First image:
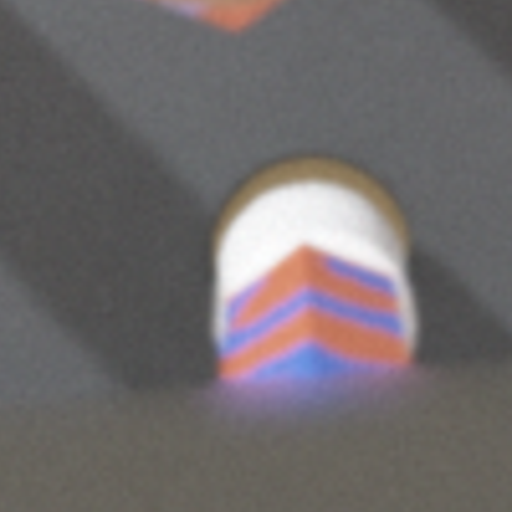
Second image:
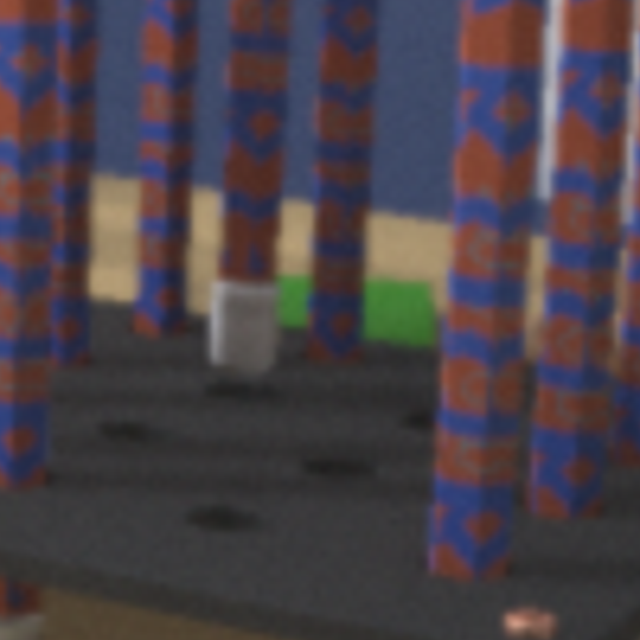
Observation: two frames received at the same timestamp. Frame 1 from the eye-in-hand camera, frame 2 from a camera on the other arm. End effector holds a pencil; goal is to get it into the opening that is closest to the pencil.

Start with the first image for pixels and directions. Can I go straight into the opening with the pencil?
Yes. It's lined up and straight, so guide it straight in.
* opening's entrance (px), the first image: (312, 257)
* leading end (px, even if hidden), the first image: (311, 270)
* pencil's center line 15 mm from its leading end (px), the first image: (318, 365)
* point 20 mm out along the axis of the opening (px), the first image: (320, 378)
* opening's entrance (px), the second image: (241, 390)
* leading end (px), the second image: (242, 368)
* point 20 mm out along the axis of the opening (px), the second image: (249, 214)
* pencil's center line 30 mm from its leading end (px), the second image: (256, 102)
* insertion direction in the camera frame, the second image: [-0.02, 0.96, 0.27]
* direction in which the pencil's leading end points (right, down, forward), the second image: [-0.03, 0.96, 0.28]
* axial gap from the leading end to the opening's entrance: 2.5 mm
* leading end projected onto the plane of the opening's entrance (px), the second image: (241, 390)
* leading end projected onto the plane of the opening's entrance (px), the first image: (310, 257)
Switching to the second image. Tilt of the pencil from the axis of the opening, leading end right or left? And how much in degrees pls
left, 1°
